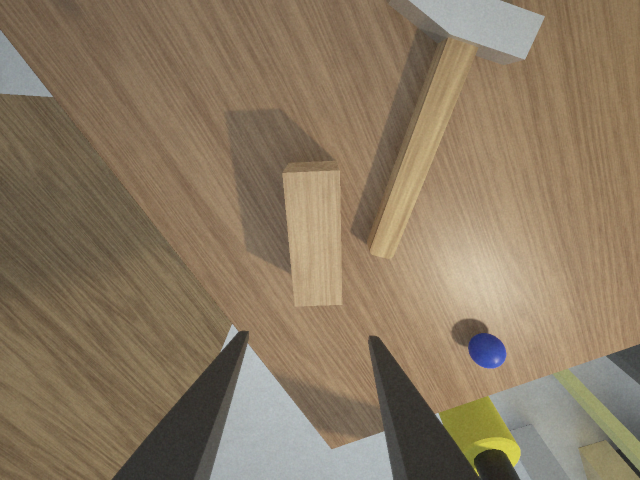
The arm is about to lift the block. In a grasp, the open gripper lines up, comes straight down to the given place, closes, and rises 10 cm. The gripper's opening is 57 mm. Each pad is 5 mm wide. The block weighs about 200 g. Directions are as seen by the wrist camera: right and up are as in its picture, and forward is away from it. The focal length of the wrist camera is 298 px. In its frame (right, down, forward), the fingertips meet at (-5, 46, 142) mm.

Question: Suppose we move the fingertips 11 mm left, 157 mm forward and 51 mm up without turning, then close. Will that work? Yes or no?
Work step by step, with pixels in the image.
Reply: Open fingertips: (275, 234) and (332, 236)
Their height above the table: 18 mm
Way in: a finger hits the block at (333, 249).
Answer: No

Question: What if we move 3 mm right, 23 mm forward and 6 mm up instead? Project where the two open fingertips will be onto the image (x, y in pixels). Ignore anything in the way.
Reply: (265, 309) and (367, 313)

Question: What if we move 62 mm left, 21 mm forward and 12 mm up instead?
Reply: (145, 298) and (250, 303)

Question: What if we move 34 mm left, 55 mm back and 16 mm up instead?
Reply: (86, 336) and (281, 344)

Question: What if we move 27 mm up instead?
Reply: (249, 276) and (368, 281)
